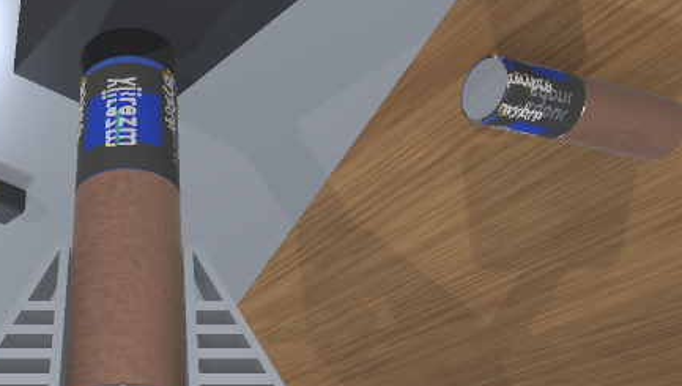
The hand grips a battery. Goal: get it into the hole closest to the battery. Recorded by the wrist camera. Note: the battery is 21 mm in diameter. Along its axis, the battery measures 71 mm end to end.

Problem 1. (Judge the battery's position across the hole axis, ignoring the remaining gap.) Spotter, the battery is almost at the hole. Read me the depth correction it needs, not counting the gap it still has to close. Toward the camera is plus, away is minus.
+1 mm

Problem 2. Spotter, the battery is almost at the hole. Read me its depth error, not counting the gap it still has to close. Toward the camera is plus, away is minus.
-1 mm

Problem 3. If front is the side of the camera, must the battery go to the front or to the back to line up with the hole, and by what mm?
To the front, 1 mm.
